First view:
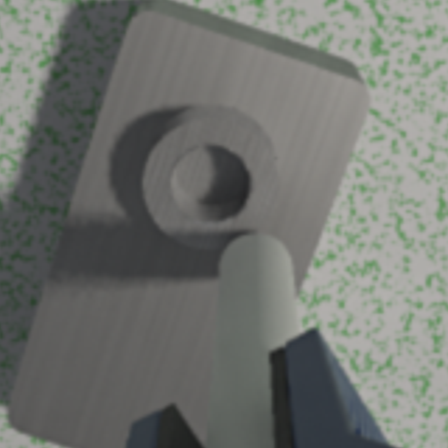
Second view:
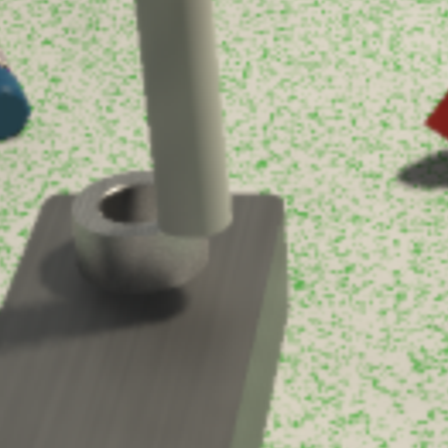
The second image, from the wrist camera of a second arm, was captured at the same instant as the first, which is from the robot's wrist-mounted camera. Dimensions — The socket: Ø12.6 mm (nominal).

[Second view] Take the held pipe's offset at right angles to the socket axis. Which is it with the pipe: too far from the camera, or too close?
Too close to the camera, 11.8 mm.
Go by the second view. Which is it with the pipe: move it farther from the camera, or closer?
Move it farther from the camera, 11.8 mm.
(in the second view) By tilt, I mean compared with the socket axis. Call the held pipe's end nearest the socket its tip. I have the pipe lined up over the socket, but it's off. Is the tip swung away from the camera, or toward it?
Toward the camera.
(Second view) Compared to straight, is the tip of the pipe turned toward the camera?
Yes
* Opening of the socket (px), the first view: [210, 185]
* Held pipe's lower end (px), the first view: [256, 268]
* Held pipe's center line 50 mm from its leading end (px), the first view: [258, 385]
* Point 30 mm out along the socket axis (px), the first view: [205, 246]
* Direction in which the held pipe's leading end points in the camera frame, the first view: [0.00, -0.18, 0.98]
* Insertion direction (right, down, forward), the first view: [-0.01, -0.24, 0.97]
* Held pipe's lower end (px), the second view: [195, 221]
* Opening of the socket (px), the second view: [137, 202]
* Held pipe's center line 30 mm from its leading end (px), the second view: [177, 38]
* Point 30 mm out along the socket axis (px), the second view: [120, 29]
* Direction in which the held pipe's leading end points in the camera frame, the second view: [0.11, 0.85, 0.52]
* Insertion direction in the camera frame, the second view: [0.09, 0.82, 0.57]
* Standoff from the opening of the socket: 2.4 mm
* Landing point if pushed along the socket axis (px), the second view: [196, 234]
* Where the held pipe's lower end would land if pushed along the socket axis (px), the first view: [255, 263]
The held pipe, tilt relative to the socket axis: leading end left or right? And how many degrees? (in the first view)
Right, 0.4°
